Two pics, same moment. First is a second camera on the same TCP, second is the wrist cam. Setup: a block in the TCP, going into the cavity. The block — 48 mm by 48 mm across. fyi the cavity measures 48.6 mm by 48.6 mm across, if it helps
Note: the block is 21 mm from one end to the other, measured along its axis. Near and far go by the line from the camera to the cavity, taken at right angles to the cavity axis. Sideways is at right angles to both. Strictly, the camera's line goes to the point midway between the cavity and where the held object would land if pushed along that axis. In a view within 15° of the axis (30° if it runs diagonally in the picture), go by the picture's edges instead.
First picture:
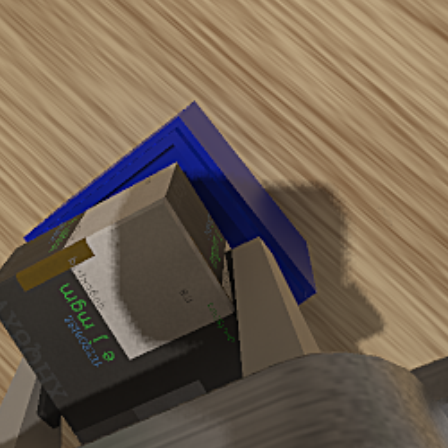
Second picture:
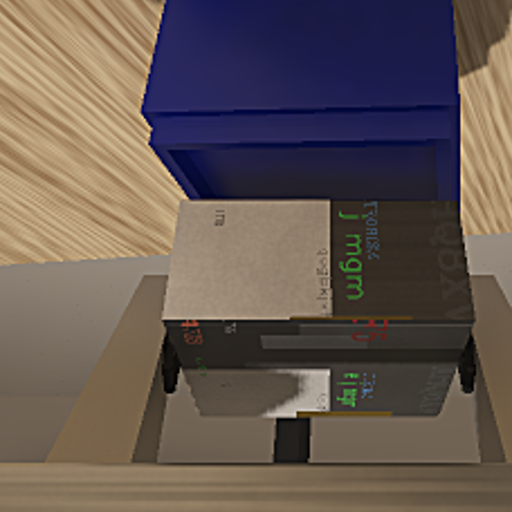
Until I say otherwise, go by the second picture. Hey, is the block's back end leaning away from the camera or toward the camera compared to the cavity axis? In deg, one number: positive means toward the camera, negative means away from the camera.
7.6
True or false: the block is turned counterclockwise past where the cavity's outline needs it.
False
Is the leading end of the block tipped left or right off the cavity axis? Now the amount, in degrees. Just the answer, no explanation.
Left, 2.8°
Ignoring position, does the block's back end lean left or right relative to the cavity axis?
Right
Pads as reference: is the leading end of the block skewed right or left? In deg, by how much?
0.0°
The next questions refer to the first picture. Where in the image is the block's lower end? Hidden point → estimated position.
[145, 286]
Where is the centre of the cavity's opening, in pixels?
[159, 271]
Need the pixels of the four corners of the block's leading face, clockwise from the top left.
[21, 247], [176, 164], [277, 328], [117, 397]
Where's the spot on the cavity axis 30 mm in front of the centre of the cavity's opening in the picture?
[134, 326]
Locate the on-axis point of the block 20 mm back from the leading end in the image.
[129, 338]
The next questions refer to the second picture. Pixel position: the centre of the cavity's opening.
[317, 199]
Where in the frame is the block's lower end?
[318, 259]
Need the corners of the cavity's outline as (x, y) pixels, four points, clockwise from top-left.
[166, 150], [435, 145], [440, 240], [230, 239]
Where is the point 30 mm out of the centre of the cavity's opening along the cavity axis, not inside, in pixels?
[308, 362]
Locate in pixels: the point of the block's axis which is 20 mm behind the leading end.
[318, 369]
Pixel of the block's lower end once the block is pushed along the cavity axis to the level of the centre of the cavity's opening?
[321, 202]
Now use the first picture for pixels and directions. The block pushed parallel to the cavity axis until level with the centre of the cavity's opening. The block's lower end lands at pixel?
[154, 268]
